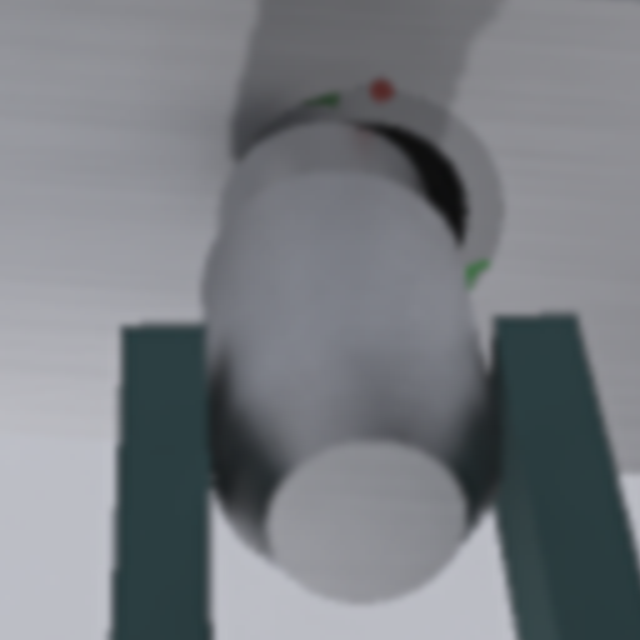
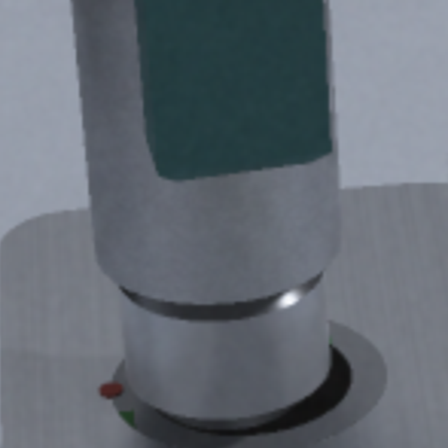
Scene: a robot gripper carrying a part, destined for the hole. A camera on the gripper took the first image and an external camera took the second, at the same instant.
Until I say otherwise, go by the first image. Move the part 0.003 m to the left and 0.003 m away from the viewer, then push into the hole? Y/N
No. That move goes the wrong way. Move the part 0.003 m to the right and 0.003 m away from the viewer. Then guide it straight in.
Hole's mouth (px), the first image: (363,217)
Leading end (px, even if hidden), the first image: (319,203)
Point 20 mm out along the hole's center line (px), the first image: (381,342)
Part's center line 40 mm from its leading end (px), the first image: (360,479)
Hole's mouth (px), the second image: (248,381)
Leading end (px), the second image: (230,392)
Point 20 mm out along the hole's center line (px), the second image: (233,168)
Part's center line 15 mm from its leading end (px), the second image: (218,231)
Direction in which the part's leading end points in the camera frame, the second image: [0.05, 0.83, 0.55]
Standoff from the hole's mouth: 0.001 m
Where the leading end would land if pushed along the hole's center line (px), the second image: (231,406)
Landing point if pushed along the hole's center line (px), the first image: (319,195)

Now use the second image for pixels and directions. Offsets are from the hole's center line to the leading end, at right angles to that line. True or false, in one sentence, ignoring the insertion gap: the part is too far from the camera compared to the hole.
False, it is not too far from the camera.

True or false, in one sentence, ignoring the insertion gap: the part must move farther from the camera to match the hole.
True, it must move farther from the camera.
